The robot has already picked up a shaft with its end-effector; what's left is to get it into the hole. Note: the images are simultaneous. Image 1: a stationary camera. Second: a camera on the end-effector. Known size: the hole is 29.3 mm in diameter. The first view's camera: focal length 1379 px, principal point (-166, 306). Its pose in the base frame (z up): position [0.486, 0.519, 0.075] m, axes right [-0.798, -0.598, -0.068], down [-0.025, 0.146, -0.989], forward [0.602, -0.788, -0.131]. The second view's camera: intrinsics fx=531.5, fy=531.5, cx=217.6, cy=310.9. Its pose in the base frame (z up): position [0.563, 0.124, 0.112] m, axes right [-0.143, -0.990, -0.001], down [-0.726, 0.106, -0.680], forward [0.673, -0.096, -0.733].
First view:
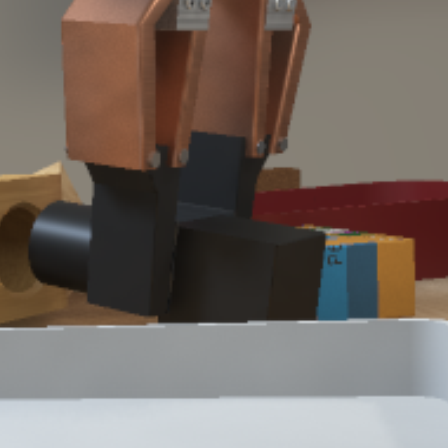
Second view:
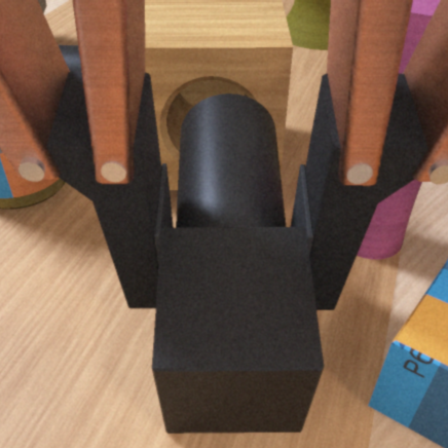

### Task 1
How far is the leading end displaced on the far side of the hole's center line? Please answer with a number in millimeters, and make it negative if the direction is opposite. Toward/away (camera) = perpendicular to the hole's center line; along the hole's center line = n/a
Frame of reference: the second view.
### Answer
-2.3

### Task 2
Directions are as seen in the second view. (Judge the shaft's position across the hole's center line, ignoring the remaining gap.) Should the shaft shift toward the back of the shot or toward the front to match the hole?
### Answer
Toward the back

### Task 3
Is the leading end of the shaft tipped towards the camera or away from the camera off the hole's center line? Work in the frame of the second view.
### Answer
Towards

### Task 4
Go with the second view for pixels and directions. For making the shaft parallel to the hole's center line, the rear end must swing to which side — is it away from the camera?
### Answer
No
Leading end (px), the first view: (54, 242)
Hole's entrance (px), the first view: (24, 250)
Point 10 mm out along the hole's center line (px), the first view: (47, 251)
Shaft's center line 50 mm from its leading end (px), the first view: (183, 268)
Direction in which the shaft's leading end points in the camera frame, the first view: [-0.71, -0.20, 0.67]
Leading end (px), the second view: (228, 136)
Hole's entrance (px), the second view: (212, 128)
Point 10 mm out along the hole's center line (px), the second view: (211, 144)
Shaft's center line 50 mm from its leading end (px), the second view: (231, 264)
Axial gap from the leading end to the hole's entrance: 9.2 mm
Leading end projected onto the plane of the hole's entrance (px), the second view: (227, 121)
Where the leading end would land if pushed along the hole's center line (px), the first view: (32, 242)
